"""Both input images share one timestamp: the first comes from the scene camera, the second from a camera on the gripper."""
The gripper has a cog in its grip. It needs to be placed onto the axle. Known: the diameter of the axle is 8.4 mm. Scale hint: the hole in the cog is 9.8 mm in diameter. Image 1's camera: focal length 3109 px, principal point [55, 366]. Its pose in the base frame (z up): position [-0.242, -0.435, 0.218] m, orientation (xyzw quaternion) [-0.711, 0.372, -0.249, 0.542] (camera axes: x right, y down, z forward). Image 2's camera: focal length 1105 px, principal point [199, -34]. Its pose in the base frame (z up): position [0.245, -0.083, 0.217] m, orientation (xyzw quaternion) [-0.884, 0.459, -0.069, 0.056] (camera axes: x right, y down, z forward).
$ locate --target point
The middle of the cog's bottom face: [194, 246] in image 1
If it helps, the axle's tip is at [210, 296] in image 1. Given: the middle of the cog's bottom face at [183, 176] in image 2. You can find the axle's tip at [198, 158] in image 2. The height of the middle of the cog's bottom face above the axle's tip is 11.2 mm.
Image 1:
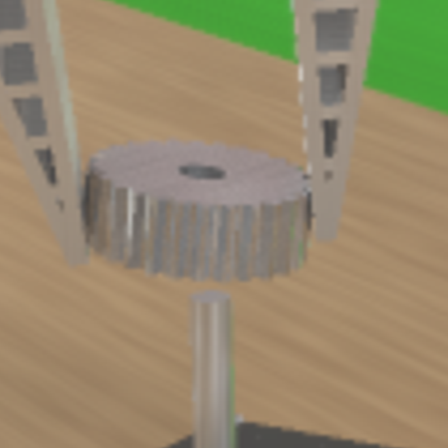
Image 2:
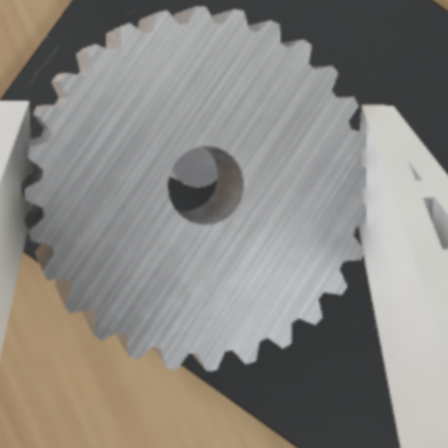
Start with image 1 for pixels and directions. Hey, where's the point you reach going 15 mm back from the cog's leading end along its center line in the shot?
[201, 173]
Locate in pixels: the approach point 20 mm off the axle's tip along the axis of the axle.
[206, 199]
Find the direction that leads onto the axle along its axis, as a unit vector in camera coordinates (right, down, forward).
[0.05, 0.96, 0.29]
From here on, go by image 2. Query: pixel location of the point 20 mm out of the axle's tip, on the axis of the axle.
[208, 159]
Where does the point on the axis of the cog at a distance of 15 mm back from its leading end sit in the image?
[205, 185]
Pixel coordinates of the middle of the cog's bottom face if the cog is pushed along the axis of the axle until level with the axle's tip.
[179, 174]
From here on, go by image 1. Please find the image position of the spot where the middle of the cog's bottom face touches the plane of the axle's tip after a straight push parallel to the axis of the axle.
[196, 300]
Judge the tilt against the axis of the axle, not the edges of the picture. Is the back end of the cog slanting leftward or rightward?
It slants rightward.
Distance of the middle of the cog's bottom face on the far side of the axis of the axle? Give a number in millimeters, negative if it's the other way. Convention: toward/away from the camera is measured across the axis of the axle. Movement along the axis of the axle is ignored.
-2
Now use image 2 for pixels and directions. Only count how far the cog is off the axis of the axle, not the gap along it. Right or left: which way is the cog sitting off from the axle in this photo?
left
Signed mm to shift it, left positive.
-3 mm
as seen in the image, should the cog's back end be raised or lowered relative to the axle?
it should be raised.
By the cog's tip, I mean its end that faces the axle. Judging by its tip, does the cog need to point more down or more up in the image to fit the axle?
down
